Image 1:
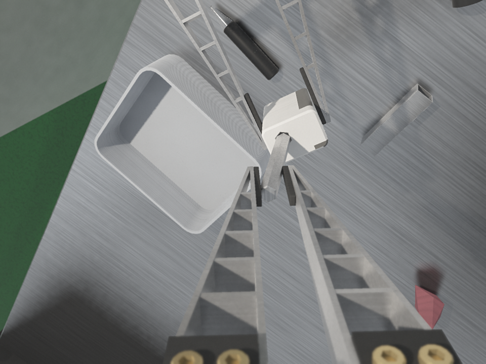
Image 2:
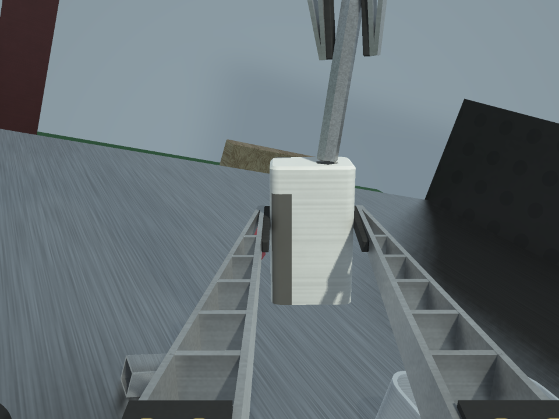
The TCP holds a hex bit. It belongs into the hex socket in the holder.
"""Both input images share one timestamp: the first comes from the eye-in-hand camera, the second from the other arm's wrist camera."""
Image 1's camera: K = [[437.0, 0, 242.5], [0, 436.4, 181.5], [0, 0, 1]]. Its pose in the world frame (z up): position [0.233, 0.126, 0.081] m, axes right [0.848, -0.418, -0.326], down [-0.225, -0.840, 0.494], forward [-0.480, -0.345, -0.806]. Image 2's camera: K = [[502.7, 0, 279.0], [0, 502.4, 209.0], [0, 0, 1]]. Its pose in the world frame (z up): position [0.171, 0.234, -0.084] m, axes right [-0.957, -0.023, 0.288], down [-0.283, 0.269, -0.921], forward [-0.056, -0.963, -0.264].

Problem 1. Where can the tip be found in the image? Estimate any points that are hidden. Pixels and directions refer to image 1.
(283, 139)

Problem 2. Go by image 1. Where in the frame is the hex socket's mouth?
(283, 139)

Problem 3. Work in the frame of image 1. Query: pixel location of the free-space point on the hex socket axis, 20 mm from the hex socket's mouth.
(284, 153)

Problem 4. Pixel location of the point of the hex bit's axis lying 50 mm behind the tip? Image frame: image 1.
(269, 186)

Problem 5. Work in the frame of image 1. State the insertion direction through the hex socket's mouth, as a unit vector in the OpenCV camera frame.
[0.06, -0.41, 0.91]

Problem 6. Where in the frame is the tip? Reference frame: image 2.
(326, 160)

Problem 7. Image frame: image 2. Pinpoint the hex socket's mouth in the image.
(327, 162)

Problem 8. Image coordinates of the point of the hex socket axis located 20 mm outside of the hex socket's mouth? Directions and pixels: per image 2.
(328, 103)

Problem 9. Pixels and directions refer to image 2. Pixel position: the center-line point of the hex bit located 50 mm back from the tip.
(351, 7)

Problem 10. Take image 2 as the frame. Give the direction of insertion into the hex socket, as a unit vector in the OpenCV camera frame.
[0.00, 0.96, 0.27]

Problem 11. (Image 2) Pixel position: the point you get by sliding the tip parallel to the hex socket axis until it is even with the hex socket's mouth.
(326, 162)

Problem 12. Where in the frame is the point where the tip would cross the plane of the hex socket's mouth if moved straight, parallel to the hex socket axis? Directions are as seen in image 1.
(283, 139)

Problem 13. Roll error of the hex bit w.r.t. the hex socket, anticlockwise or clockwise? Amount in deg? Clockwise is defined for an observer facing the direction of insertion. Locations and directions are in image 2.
Clockwise, 22°

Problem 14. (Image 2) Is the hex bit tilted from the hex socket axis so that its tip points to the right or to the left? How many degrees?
Left, 8°

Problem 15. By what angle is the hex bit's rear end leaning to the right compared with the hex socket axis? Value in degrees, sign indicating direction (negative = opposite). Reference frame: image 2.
+8

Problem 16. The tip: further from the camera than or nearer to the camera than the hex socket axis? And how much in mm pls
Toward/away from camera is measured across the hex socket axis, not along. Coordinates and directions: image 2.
0 mm

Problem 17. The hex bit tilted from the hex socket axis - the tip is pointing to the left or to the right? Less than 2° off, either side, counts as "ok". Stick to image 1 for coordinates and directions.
Right
